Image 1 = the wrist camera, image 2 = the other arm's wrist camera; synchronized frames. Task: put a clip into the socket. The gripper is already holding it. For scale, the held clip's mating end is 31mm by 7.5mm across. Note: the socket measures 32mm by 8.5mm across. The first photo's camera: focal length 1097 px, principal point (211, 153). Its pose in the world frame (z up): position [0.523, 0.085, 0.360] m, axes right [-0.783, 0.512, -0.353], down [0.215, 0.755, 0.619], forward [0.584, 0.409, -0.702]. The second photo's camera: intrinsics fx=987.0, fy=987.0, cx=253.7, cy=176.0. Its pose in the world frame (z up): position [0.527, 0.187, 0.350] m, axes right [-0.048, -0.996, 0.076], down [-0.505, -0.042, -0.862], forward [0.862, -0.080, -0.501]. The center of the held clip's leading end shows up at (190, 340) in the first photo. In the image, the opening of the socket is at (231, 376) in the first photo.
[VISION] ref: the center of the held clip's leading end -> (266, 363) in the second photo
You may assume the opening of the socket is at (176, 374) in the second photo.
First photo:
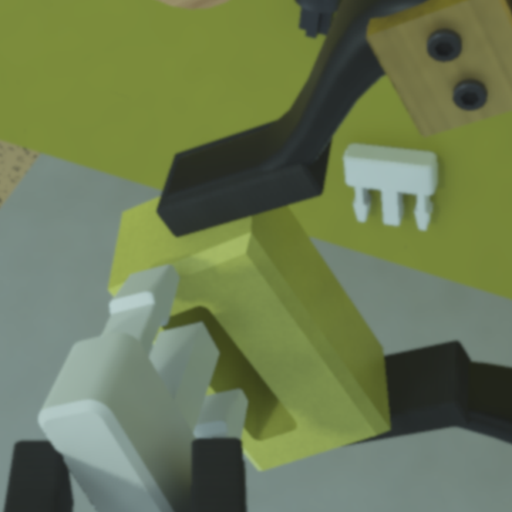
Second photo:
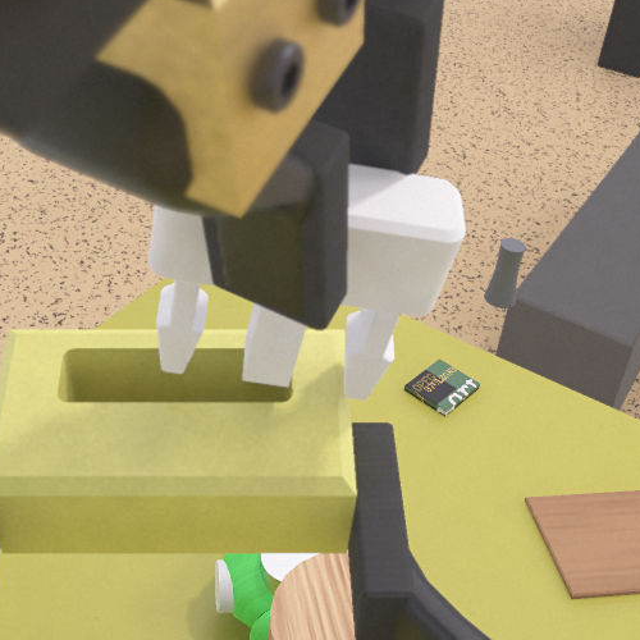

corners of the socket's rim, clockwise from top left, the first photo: (156, 321), (204, 303), (301, 428), (256, 442)
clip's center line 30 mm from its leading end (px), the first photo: (135, 488)
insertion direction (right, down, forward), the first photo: [0.06, -0.59, 0.81]
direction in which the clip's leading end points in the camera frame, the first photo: [0.22, -0.50, 0.84]
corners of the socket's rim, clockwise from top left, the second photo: (63, 348), (291, 348), (293, 402), (55, 402)
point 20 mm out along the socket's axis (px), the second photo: (166, 289)
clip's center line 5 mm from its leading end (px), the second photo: (272, 340)
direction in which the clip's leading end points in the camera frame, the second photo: [-0.16, 0.73, 0.66]
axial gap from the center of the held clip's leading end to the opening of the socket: 3 mm
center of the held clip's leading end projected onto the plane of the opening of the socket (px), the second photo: (265, 373)
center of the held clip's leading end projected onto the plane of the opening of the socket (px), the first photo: (191, 328)
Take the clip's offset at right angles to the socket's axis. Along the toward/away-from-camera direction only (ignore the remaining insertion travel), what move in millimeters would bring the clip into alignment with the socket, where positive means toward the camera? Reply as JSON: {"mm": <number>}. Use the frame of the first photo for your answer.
{"mm": -10}
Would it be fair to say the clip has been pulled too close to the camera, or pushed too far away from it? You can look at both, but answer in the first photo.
pulled
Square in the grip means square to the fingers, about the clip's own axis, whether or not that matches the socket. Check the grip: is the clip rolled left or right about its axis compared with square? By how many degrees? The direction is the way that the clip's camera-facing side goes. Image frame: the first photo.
left, 24.7°
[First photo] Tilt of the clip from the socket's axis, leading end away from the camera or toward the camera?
away
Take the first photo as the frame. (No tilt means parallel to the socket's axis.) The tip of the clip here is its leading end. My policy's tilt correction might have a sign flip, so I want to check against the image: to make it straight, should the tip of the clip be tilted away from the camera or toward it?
The tip should be tilted toward the camera.
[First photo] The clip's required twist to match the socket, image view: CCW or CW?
CCW
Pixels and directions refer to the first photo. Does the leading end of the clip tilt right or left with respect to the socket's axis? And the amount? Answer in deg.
right, 9.7°
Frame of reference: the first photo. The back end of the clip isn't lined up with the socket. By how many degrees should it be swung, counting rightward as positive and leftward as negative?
+9.7°
